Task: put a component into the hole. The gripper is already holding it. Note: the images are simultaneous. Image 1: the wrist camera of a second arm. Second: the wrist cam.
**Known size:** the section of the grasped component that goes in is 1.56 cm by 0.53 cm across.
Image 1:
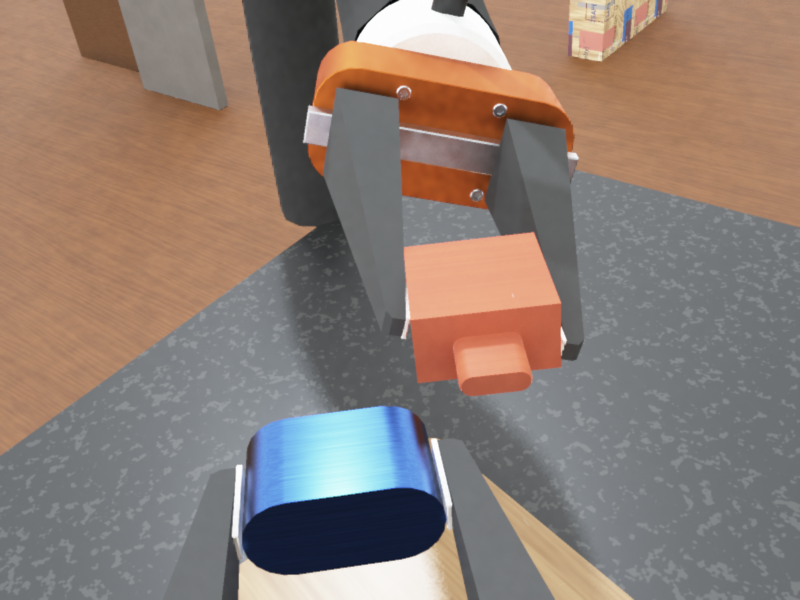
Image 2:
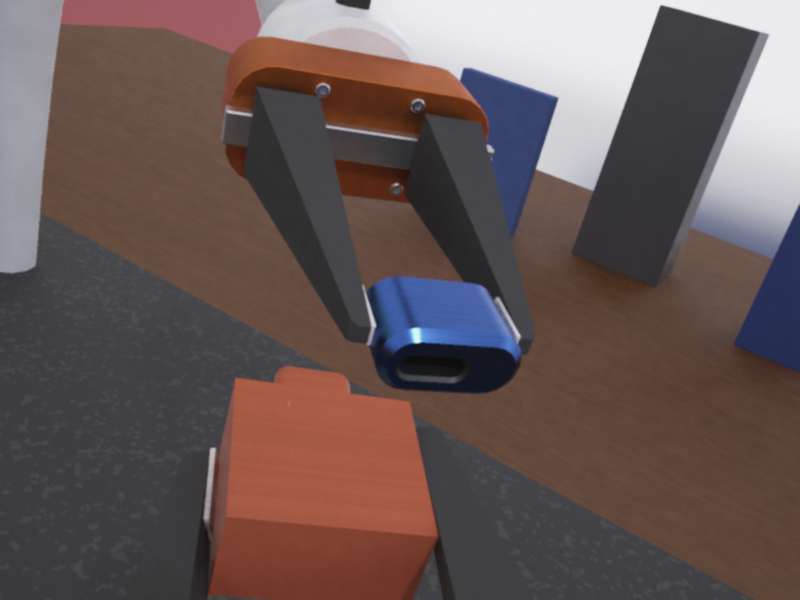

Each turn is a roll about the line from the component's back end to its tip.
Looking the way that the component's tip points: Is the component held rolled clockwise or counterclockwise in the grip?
Clockwise
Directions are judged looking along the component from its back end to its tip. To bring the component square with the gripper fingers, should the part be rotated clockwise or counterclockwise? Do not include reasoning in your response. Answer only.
Counterclockwise
